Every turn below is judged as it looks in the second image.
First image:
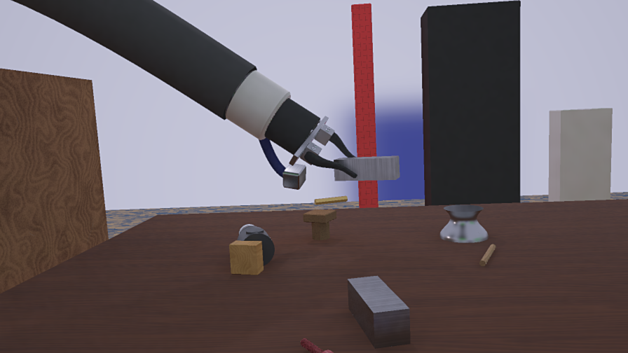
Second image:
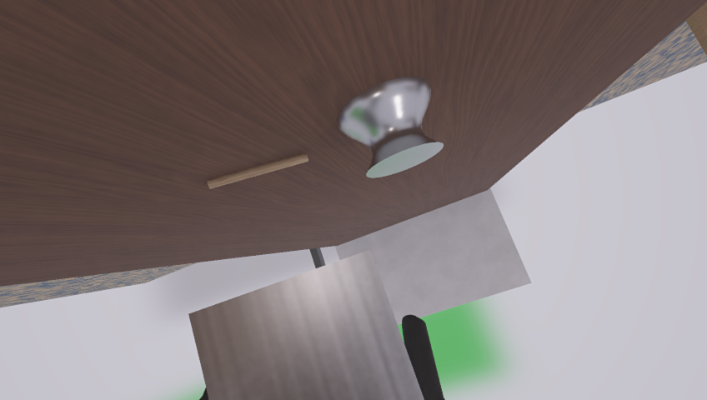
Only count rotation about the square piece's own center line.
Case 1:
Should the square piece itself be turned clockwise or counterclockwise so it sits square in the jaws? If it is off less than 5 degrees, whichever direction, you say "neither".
Clockwise
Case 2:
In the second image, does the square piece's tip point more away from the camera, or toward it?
Away
